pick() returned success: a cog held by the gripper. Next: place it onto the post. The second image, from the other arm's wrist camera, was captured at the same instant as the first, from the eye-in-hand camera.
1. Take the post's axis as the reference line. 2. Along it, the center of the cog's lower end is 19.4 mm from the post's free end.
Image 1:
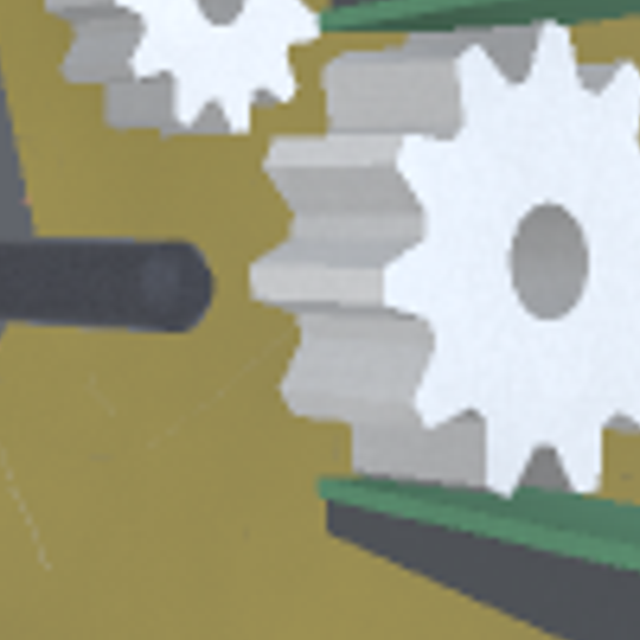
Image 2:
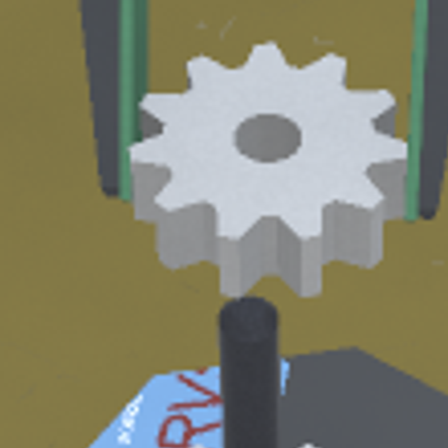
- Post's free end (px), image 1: (195, 287)
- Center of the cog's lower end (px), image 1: (412, 258)
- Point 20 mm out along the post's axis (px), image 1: (430, 296)
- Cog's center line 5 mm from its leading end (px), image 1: (479, 260)
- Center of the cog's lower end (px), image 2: (268, 197)
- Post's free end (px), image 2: (248, 309)
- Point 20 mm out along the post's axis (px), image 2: (245, 198)
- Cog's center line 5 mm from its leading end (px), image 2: (268, 167)
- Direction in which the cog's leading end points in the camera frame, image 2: [0.07, 0.76, 0.65]
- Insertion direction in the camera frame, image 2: [0.07, 0.76, 0.65]
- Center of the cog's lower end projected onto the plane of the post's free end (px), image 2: (270, 304)
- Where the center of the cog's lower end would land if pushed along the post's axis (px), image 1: (186, 253)
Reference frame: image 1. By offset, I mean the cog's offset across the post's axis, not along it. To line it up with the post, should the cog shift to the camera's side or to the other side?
the other side
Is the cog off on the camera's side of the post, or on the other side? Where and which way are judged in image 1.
the camera's side
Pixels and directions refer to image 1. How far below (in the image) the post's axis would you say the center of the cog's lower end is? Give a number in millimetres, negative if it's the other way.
-3
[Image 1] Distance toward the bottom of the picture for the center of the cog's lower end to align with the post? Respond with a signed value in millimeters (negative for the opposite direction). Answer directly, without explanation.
+3
